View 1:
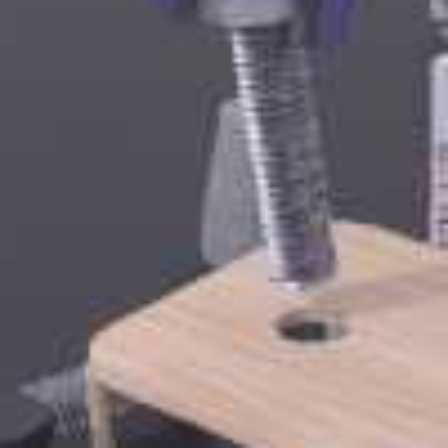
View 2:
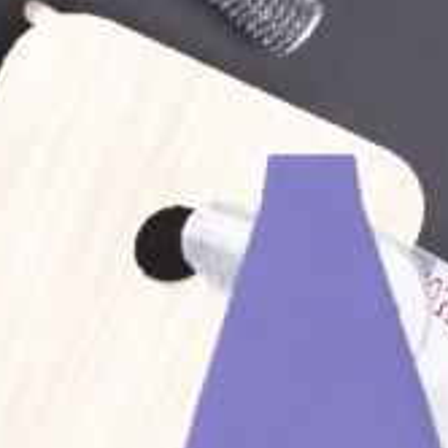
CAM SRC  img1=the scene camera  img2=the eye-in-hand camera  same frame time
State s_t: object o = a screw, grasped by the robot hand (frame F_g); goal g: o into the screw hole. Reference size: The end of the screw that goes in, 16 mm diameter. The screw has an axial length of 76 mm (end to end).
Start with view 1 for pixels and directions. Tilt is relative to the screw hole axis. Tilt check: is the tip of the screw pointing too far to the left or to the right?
right
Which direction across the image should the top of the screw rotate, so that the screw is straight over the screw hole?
Right
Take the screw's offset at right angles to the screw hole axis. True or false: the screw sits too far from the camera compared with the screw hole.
True
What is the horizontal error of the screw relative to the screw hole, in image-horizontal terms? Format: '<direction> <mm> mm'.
left 1 mm
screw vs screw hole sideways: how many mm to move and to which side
1 mm, right
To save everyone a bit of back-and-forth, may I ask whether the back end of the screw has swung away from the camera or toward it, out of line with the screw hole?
Away
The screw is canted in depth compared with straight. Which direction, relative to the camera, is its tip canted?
Toward the camera
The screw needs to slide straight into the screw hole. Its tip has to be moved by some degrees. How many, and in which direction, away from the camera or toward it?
2 degrees, away from the camera.
